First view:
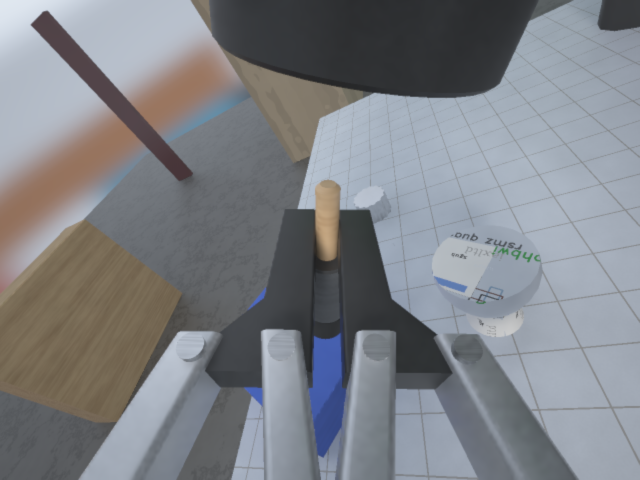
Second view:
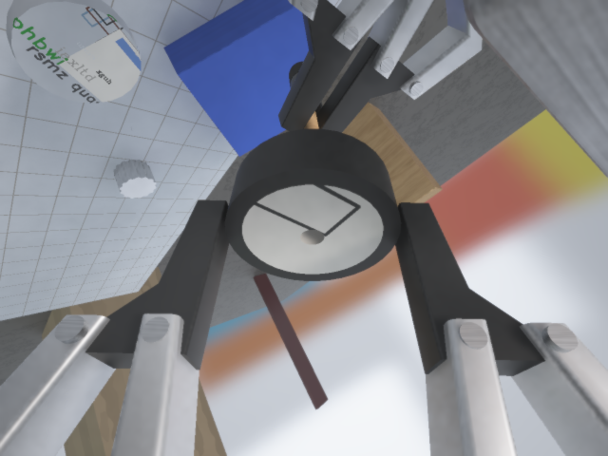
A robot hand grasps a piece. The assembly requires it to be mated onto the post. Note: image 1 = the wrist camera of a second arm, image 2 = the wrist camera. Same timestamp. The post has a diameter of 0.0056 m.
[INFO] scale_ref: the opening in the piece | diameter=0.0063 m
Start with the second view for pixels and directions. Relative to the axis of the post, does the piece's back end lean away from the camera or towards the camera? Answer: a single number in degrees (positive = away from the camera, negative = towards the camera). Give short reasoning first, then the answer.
If it were straight, the piece would be seen about 48° from end-on
It's seen about 43° from end-on
Its back end leans 48 - 43 = 5° towards the camera, so its leading end points away from the camera
=> -5

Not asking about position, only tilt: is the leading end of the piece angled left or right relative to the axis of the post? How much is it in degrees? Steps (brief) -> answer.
Leading end at (312, 195)
10 mm back along its center line: (312, 221)
If it were straight, that would be at (315, 222)
The difference has a component of 3.2 px left
At about 3.66 px/mm, that's 3.2 / 3.66 = 0.9 mm
Its back end leans asin(0.9 / 10) = 5° that way, so its leading end points right
=> 5 degrees right

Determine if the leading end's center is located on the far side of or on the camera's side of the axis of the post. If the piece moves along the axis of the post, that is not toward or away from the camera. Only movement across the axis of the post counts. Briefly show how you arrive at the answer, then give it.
The second view: leading end at (312, 195), post at (314, 148)
The first view: leading end at (355, 53), post at (328, 183)
Let g be the gap along the axis, d the offset away from the second view's camera, and s the offset to the right in the second view
s ≈ -3.0 mm
In the second view it looks 13.2 mm out along the axis: 0.63 g + 0.77 d + 0.02 s = 13.2
In the first view it looks 21.0 mm out along the axis: 0.86 g + 0.37 d - 0.35 s = 21.0
Solving: g = 24.4 mm, d = -2.7 mm
=> Camera's side
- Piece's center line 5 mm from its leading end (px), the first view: (362, 16)
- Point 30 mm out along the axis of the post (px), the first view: (331, 10)
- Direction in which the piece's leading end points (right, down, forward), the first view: [-0.13, 0.75, 0.65]
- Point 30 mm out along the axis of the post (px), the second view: (325, 215)
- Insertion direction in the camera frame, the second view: [-0.09, -0.81, 0.59]
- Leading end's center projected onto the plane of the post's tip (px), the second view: (304, 143)
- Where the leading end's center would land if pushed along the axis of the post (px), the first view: (347, 183)
